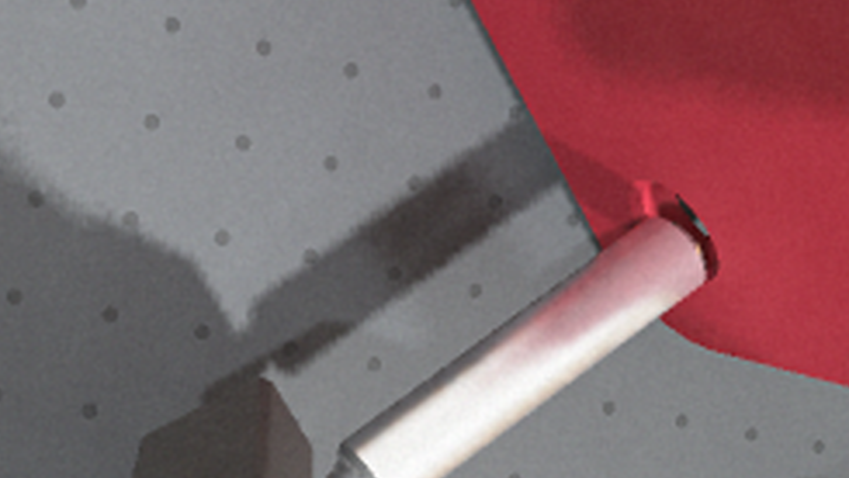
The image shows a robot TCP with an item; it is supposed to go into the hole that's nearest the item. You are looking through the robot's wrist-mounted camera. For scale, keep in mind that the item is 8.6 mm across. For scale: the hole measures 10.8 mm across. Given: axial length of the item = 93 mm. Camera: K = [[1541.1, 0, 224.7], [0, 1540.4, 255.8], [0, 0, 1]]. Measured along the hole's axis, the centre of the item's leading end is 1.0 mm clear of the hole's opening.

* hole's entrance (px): x=672, y=230
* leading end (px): x=680, y=246
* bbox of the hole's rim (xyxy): [635, 187, 711, 274]
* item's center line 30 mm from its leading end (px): x=452, y=415
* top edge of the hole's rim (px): x=639, y=190
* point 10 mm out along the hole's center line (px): x=599, y=284
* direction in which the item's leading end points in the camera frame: [0.81, -0.55, 0.21]
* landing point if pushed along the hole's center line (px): x=687, y=241
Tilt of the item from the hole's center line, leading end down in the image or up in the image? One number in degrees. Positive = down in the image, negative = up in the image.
0
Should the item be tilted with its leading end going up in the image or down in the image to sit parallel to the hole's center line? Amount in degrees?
0 degrees
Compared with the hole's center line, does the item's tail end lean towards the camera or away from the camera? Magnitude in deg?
0 degrees
